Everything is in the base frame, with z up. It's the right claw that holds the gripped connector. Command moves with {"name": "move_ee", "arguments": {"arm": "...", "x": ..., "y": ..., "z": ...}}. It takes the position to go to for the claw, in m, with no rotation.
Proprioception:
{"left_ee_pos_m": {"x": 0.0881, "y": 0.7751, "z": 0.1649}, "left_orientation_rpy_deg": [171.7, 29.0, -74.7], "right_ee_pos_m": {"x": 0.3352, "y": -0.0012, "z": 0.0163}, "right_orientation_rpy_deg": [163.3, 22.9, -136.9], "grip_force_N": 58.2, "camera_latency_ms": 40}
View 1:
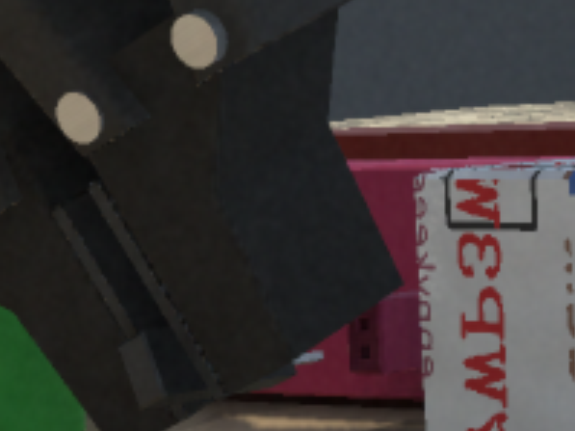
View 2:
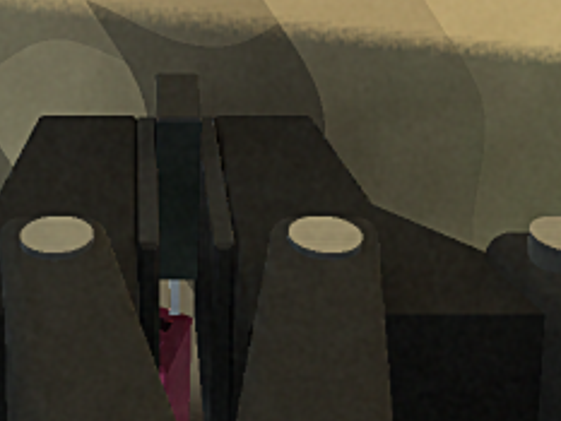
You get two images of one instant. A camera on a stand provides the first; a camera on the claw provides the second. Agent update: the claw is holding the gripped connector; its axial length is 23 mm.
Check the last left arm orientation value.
[171.7, 29.0, -74.7]
